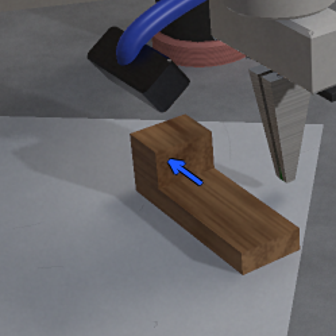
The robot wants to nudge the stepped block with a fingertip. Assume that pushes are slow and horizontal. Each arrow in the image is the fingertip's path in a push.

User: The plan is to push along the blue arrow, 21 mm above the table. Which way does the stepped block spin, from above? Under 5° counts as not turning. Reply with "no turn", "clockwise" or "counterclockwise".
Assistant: no turn
